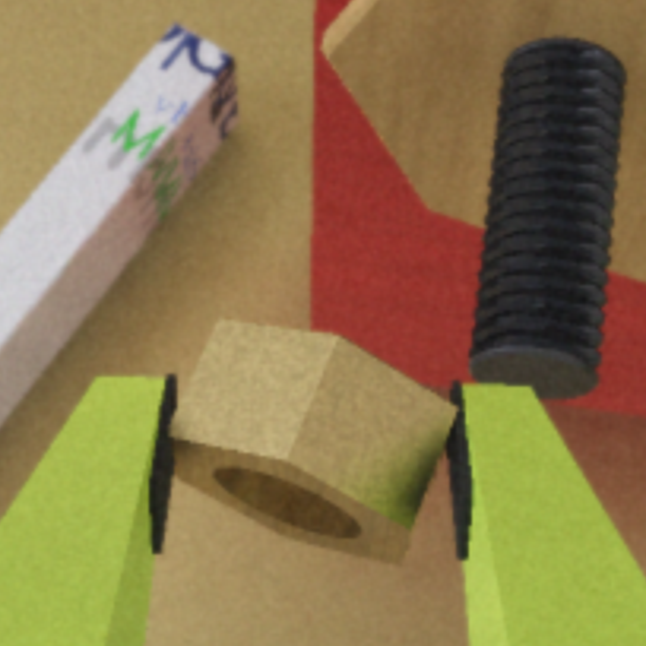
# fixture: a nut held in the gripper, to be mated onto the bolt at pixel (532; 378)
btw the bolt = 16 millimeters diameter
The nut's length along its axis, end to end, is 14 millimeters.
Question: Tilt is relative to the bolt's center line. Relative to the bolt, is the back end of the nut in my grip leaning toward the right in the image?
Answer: No

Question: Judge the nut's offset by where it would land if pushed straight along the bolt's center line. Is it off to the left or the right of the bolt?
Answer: left

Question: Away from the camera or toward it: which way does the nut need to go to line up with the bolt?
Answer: away

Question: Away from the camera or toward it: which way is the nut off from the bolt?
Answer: toward

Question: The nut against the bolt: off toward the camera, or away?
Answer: toward the camera
